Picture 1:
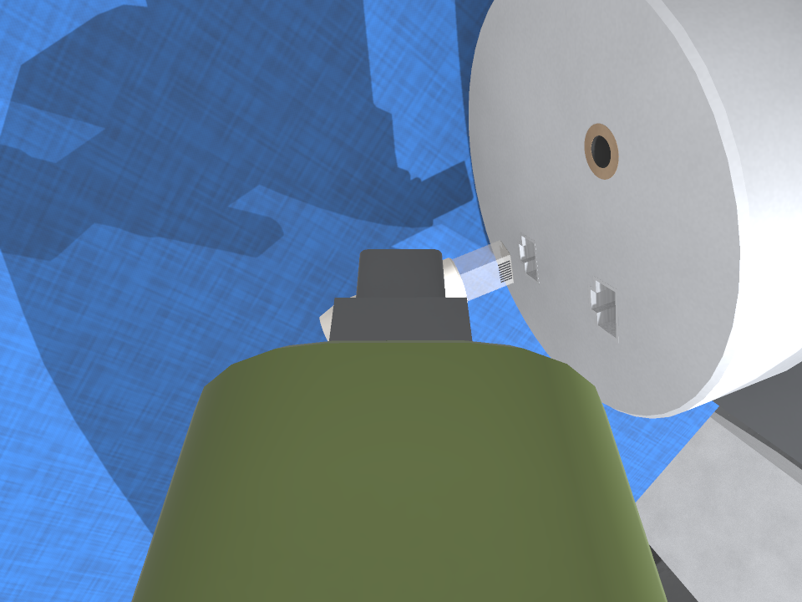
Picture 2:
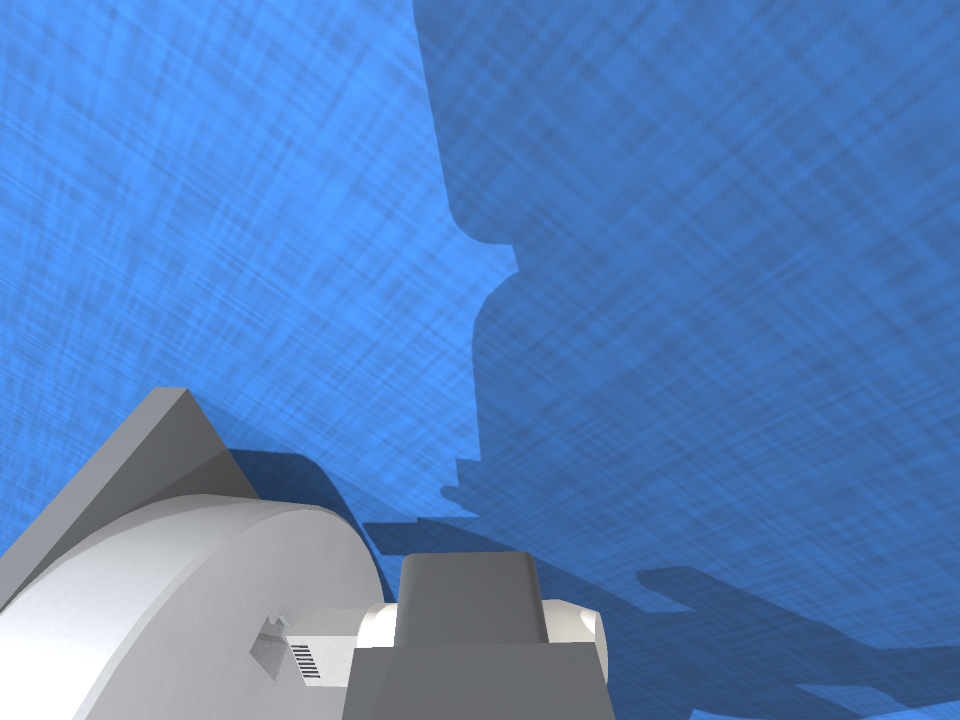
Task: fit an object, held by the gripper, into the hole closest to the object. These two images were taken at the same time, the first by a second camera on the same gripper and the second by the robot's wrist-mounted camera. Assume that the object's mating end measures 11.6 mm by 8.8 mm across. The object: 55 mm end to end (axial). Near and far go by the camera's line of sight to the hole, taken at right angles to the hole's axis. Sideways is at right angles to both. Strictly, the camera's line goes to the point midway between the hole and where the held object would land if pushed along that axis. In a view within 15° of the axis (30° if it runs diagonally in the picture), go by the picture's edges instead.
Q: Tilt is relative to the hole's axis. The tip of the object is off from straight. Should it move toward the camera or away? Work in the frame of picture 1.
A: away
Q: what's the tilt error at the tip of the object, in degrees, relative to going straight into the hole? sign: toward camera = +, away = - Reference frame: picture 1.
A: +8.3°
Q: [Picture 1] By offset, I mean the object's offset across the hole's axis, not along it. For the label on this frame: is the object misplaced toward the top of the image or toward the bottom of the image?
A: Top
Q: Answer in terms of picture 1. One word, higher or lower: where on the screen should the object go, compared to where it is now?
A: lower
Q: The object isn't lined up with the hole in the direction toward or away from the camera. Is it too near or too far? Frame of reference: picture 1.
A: Too far
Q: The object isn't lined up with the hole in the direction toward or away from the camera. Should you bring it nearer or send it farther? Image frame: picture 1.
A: Nearer
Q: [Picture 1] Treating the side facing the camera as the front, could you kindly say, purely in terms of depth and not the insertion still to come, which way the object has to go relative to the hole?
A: Toward the front
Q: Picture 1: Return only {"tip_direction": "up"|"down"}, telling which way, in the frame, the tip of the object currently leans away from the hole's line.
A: {"tip_direction": "up"}
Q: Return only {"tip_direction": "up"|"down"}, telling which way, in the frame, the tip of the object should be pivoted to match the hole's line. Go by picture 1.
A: {"tip_direction": "down"}
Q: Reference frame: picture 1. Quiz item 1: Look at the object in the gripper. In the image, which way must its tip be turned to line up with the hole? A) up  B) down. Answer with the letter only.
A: B
